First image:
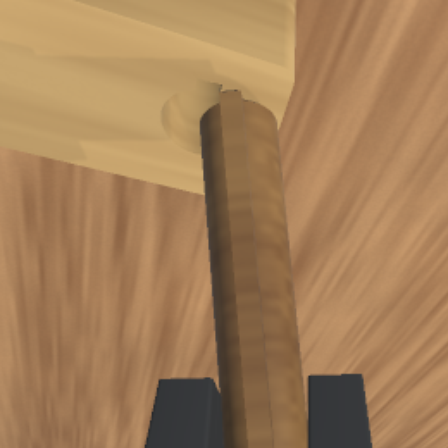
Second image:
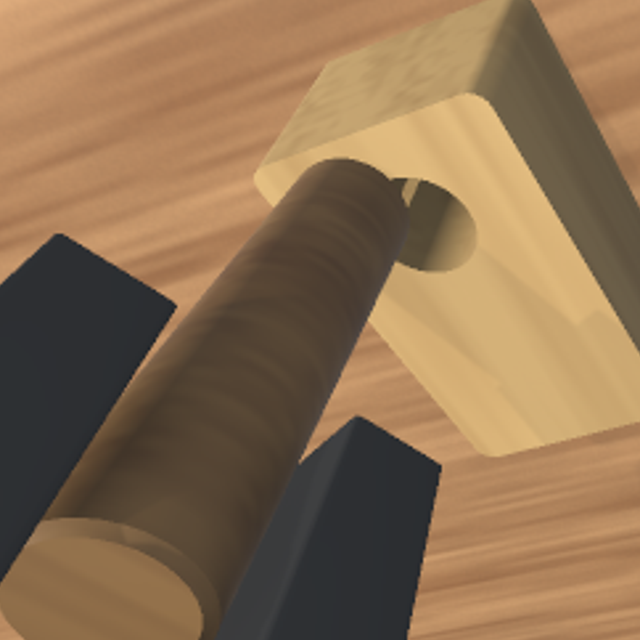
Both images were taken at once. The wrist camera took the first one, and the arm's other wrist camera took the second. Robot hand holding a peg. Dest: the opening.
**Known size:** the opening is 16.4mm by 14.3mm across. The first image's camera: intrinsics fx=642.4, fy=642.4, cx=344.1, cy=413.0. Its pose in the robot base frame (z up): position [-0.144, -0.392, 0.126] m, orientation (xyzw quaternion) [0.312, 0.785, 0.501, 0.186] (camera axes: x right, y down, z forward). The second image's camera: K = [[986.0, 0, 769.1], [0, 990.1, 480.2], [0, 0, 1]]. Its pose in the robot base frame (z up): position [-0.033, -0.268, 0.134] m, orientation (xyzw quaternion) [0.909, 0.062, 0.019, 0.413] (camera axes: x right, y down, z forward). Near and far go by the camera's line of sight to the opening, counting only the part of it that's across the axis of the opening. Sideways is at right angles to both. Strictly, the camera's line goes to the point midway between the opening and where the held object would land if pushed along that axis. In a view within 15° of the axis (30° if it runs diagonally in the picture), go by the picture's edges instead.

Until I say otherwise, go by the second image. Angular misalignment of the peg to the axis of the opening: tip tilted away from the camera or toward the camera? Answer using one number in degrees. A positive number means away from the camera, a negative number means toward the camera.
15.1
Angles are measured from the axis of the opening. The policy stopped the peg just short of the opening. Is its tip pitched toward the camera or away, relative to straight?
Its tip is pitched away from the camera.
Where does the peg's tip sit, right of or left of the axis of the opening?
Left
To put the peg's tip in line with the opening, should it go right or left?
Right
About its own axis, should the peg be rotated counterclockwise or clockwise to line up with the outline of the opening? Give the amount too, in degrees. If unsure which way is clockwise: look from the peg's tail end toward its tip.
Clockwise, 21.4°
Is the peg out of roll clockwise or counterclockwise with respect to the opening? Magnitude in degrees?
Counterclockwise, 21.4°
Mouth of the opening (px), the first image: (201, 124)
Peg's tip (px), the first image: (238, 121)
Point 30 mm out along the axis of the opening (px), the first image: (187, 255)
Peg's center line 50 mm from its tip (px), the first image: (262, 395)
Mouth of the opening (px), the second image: (420, 226)
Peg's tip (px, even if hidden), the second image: (353, 211)
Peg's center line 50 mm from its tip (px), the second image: (215, 429)
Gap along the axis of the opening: 2.6 mm
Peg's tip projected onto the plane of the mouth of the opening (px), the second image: (359, 199)
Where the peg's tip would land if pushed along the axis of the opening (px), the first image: (239, 111)
